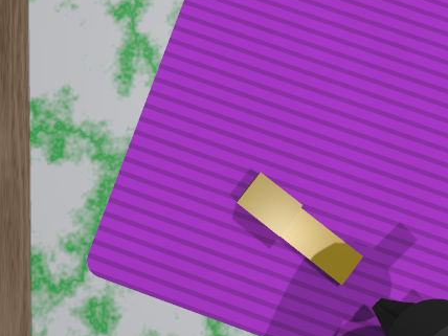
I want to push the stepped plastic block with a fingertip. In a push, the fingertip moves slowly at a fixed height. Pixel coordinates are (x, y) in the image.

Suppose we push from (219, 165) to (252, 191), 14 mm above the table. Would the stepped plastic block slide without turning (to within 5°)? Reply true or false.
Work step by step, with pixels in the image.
In the image, it goes mostly right.
The center of mass is at (283, 216).
The push's line passes through the center of mass.
Pushing right, through the center of mass, slides it with almost no turn.
Answer: true
